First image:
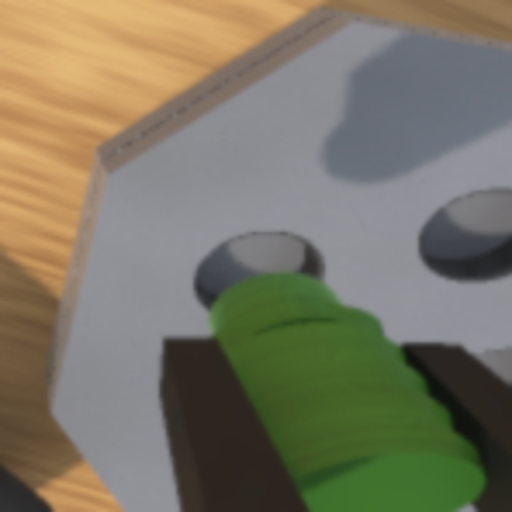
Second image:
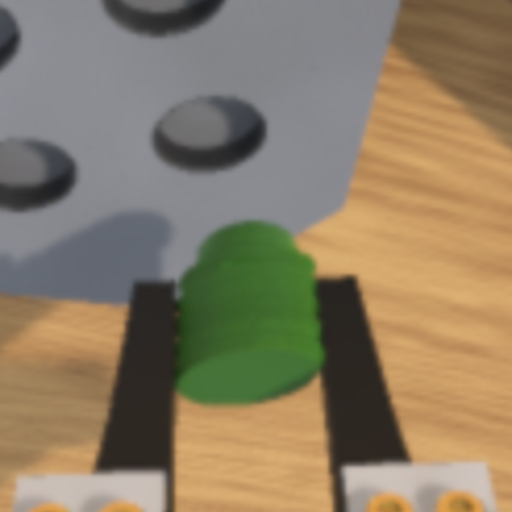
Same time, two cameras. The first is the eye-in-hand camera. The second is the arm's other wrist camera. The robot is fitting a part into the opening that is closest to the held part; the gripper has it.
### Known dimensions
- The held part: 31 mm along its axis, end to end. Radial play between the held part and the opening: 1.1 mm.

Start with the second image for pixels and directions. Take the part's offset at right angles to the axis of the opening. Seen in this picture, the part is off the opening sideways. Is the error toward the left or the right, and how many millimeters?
Toward the right, 5.5 mm
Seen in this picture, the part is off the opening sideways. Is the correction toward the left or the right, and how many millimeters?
Toward the left, 5.5 mm
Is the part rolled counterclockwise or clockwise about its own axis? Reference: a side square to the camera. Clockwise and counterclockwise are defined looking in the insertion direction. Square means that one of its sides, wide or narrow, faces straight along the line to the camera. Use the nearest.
counterclockwise
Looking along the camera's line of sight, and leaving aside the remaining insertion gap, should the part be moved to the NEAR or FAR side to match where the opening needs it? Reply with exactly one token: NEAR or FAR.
NEAR
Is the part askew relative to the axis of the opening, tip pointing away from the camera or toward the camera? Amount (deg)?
6 degrees away
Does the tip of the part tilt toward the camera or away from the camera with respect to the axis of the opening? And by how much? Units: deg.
6 degrees away
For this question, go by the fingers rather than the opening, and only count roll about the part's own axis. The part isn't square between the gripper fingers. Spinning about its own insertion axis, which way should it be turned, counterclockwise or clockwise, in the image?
clockwise
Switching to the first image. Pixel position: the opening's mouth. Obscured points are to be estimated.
(258, 276)
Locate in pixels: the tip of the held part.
(270, 309)
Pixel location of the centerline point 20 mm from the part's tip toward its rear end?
(331, 417)
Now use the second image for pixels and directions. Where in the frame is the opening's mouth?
(209, 135)
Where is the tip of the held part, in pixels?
(246, 249)
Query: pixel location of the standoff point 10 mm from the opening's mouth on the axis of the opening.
(209, 171)
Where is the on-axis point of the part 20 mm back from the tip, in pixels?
(247, 328)
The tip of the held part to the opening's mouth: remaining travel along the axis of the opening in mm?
22.2 mm
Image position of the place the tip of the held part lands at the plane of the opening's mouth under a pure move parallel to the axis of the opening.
(243, 166)
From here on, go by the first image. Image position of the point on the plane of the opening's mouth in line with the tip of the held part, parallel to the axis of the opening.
(224, 237)
